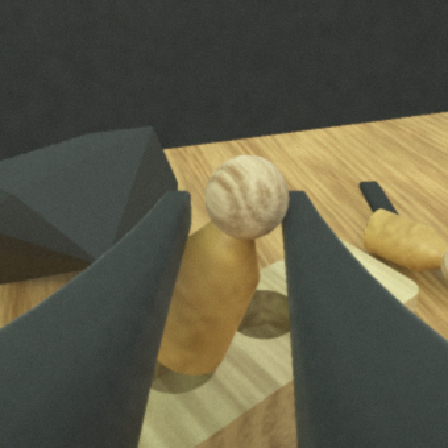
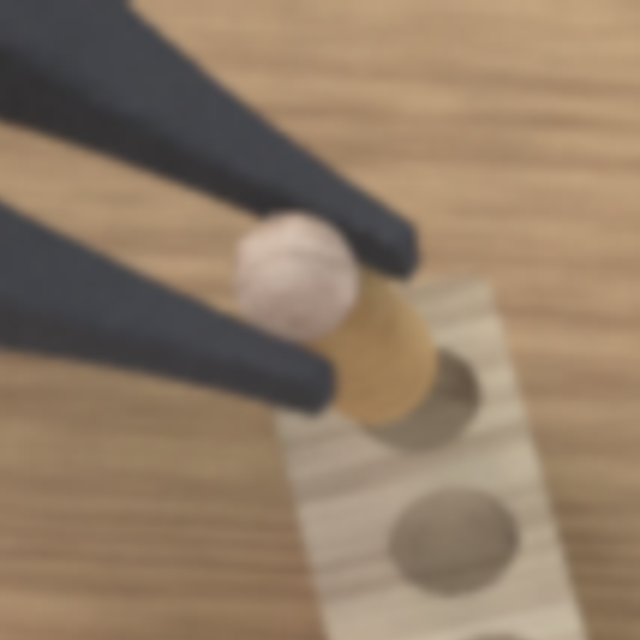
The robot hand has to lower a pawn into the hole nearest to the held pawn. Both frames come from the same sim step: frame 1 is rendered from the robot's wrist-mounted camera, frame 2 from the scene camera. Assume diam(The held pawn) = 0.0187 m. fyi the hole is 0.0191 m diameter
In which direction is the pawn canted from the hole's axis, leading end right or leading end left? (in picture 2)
right

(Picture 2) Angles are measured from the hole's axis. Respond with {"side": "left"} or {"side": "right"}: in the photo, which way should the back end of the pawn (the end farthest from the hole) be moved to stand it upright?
{"side": "right"}

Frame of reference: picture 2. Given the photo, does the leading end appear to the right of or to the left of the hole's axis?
left

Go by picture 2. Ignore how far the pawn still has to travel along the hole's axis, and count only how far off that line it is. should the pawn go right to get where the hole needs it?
yes

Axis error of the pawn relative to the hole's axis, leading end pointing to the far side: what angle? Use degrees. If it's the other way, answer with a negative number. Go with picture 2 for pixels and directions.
17

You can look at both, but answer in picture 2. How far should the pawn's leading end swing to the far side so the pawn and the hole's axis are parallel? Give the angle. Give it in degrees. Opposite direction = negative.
-17
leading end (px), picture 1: x=184, y=342
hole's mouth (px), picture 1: x=178, y=360
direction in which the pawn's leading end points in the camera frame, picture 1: [-0.37, 0.87, 0.32]
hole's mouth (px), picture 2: x=417, y=397
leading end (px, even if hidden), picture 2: x=376, y=361
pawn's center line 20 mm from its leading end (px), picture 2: x=335, y=320
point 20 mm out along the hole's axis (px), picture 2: x=396, y=314
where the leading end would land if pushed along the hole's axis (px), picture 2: x=385, y=400
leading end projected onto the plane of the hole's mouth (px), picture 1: x=186, y=374

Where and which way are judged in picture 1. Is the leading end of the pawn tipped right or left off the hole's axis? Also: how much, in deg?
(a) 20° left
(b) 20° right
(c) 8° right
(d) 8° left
a

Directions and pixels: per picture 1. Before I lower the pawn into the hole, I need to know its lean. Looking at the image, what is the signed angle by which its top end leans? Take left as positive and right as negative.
-20°
